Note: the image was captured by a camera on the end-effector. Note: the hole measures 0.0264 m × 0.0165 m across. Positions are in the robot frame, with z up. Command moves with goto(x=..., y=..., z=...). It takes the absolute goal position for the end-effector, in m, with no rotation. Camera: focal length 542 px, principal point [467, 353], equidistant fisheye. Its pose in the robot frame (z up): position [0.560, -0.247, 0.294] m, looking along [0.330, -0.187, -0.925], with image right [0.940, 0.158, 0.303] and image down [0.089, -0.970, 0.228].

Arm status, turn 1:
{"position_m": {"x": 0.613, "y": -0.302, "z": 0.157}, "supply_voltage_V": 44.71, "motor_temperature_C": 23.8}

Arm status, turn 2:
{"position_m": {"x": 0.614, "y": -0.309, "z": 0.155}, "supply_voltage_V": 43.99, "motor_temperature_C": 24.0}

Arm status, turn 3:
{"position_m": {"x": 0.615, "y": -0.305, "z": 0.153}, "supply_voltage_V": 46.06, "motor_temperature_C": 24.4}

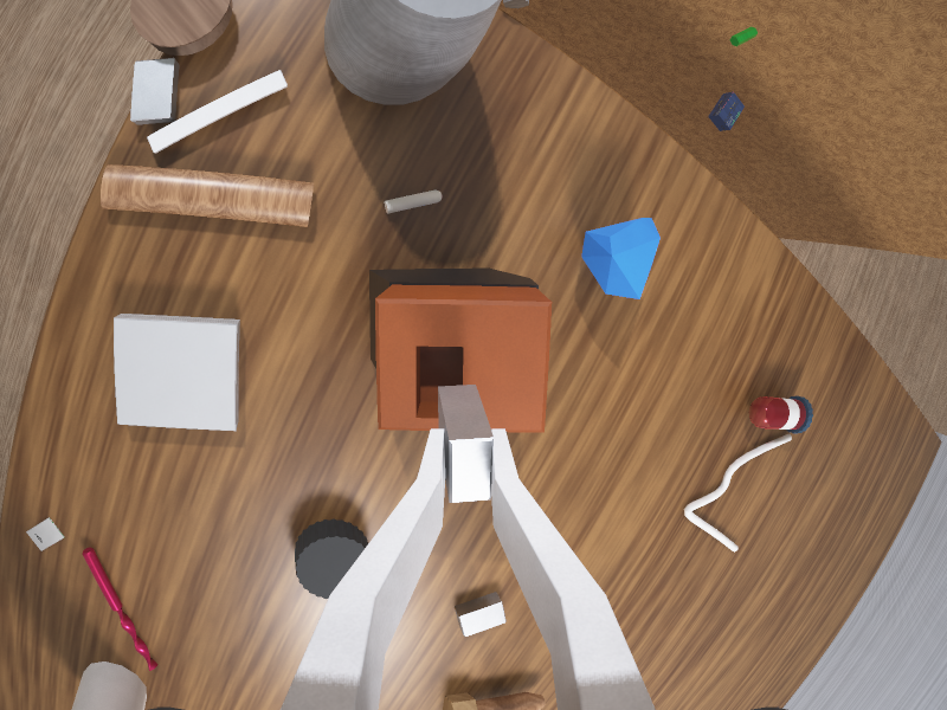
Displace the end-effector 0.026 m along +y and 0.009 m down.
goto(x=0.615, y=-0.279, z=0.144)

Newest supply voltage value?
46.06 V

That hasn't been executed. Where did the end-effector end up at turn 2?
{"x": 0.614, "y": -0.309, "z": 0.155}
